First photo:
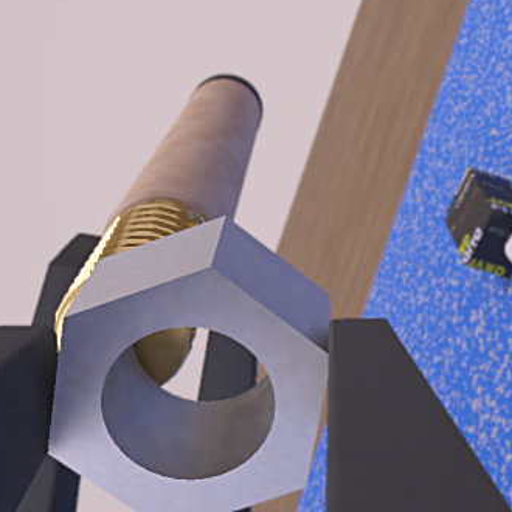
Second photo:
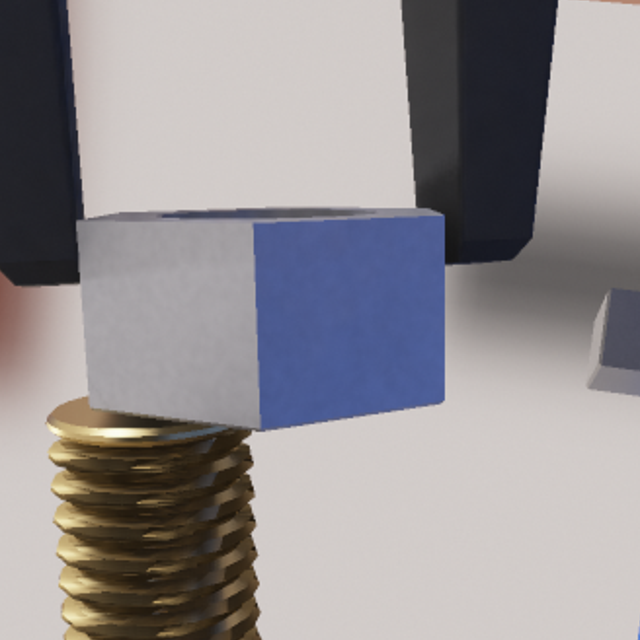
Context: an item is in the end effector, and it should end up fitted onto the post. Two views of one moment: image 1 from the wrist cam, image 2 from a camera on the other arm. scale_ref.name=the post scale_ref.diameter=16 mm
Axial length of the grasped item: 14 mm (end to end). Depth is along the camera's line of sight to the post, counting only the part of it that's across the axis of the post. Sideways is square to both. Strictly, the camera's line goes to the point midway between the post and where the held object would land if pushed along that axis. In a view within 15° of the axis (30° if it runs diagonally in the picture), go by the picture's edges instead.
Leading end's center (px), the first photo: x=206, y=335
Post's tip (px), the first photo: x=122, y=338
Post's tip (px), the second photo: x=149, y=406
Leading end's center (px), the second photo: x=273, y=387
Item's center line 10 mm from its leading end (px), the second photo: x=269, y=260
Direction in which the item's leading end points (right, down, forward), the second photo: [0.01, 0.98, 0.22]
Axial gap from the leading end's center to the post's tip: 0.8 mm
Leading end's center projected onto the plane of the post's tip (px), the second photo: x=274, y=397
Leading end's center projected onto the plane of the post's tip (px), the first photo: x=207, y=332
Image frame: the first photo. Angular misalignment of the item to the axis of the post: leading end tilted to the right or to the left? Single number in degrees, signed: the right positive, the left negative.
0
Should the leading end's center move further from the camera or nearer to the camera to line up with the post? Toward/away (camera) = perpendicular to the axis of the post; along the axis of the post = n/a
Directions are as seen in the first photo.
Further
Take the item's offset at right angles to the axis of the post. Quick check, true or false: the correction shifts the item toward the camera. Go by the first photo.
False
